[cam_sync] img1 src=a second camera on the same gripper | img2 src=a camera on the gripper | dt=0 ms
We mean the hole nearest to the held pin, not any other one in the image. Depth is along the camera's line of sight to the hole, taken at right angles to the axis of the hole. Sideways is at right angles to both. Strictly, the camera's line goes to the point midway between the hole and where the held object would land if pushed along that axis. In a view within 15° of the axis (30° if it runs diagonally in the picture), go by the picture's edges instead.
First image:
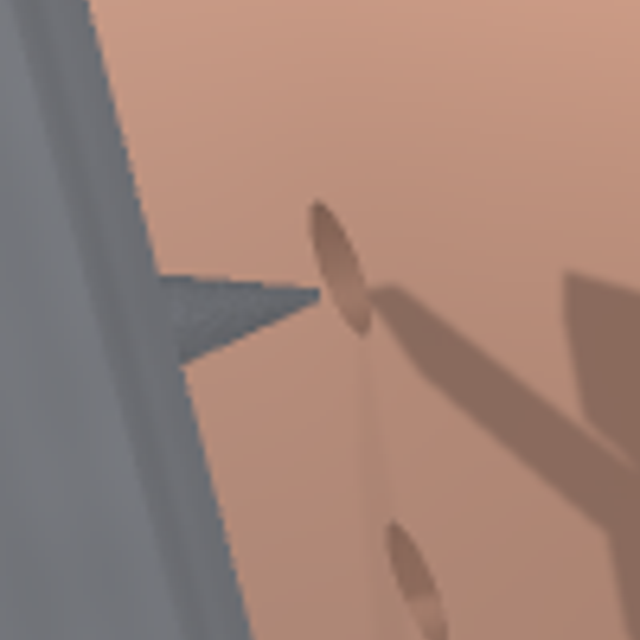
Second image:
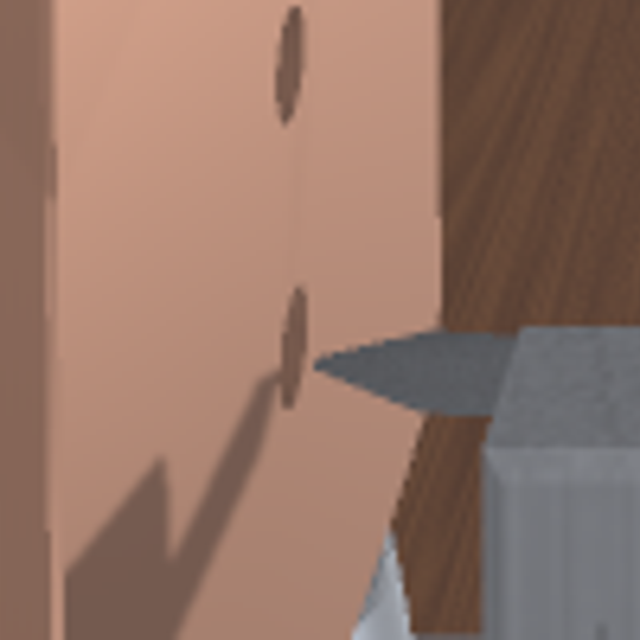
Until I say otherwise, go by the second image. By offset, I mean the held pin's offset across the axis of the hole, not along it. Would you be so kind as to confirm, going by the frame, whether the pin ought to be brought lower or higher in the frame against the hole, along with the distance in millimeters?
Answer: Higher, 0.9 mm
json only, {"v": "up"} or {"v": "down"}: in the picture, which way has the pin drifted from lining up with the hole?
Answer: {"v": "down"}
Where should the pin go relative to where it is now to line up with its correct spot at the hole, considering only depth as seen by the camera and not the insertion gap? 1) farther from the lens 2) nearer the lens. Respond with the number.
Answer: 1
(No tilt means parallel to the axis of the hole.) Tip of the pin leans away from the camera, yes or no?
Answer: No
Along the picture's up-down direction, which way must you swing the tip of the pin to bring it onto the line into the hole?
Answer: Downward
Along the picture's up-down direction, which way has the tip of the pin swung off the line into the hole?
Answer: Upward
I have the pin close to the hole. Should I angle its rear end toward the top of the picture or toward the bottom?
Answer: Top
